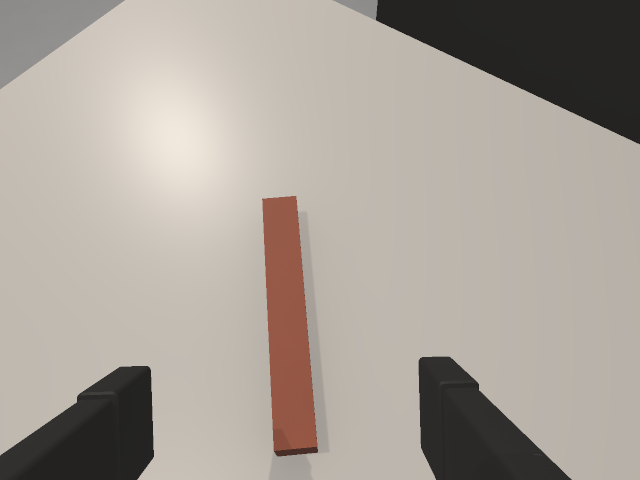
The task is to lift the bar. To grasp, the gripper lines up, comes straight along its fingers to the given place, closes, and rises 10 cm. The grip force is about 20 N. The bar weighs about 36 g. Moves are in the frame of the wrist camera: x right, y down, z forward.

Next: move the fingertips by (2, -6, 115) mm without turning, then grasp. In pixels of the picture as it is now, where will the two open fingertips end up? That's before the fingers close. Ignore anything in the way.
(231, 322) and (379, 317)

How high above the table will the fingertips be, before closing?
10 mm

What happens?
It's held firmly, and lifts cleanly.

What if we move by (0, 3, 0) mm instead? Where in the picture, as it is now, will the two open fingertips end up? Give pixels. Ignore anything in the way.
(153, 423) and (419, 415)

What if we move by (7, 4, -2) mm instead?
(178, 429) and (448, 420)

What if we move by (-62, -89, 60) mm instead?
(37, 127) and (225, 121)

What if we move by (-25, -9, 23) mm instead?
(96, 358) and (325, 351)

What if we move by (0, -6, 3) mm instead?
(156, 388) and (417, 379)

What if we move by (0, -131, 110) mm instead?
(225, 60) and (375, 55)

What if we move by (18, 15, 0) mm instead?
(218, 466) and (484, 458)
